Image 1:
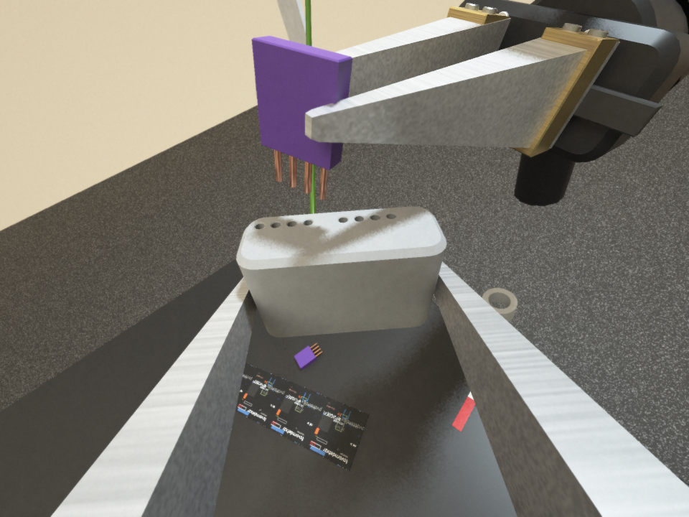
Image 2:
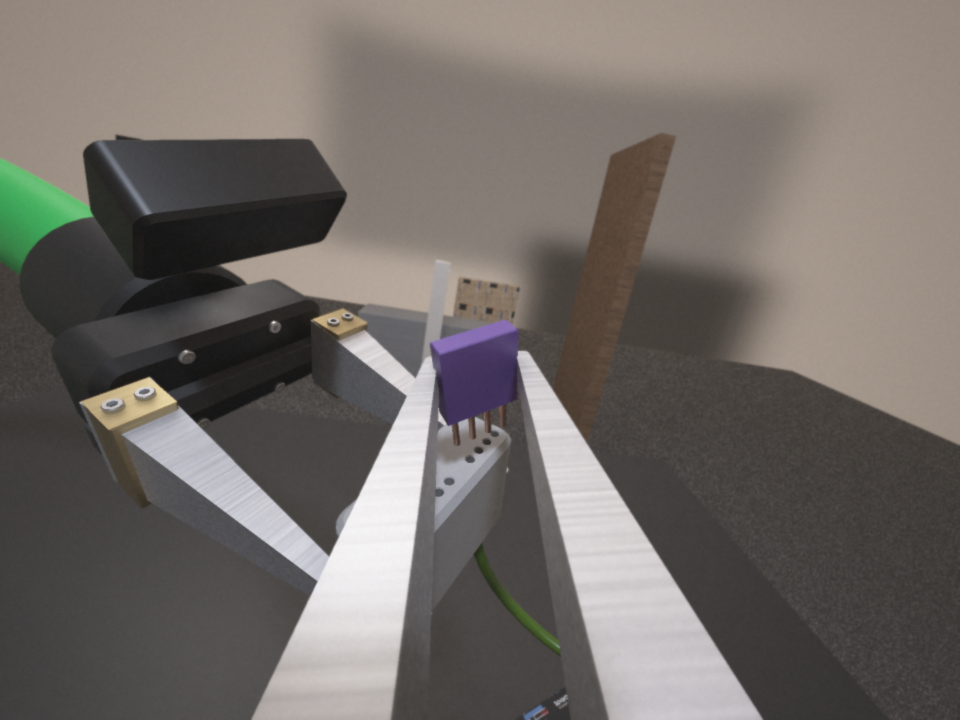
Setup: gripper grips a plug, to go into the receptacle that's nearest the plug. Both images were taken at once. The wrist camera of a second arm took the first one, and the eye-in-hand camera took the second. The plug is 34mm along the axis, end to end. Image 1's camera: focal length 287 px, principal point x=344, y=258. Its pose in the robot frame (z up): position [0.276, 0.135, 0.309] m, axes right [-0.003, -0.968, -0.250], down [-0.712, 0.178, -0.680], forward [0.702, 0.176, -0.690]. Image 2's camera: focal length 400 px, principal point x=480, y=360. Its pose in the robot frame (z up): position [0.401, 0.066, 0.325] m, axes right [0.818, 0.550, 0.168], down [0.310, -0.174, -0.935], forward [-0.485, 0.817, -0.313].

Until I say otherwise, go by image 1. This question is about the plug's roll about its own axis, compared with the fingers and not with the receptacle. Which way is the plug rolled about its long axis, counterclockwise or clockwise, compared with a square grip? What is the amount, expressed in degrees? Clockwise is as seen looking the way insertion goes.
counterclockwise, 25°
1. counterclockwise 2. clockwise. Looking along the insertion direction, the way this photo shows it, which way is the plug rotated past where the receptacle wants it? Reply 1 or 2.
2
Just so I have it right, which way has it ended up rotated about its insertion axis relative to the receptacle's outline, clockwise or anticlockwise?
Clockwise
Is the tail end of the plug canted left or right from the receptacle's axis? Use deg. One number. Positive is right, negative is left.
+9
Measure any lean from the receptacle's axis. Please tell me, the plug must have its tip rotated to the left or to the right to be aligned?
To the right.
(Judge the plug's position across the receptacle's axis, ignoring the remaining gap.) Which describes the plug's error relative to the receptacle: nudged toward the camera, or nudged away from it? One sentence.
It's nudged away from the camera.
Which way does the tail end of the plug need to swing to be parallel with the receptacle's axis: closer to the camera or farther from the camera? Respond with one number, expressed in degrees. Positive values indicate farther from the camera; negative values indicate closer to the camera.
+4
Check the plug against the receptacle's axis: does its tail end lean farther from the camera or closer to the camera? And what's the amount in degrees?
closer, 4°
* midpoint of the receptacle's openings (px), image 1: x=283, y=223
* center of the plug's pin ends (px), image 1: x=300, y=188
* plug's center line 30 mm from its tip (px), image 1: x=301, y=70
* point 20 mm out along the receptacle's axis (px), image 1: x=269, y=163
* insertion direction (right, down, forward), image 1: [0.05, 0.72, 0.69]
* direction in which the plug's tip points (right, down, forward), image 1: [-0.12, 0.70, 0.71]
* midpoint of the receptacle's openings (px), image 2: x=483, y=445
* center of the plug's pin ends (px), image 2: x=480, y=433
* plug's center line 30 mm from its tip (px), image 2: x=475, y=349
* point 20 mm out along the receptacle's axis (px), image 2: x=488, y=394
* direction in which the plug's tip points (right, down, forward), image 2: [0.04, 0.81, 0.58]
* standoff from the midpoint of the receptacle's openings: 10.5 mm
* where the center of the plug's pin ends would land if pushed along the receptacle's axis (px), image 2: x=478, y=460
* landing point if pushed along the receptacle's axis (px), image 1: x=305, y=217
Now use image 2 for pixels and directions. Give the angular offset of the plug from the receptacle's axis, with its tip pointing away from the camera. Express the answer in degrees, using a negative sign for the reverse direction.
+7
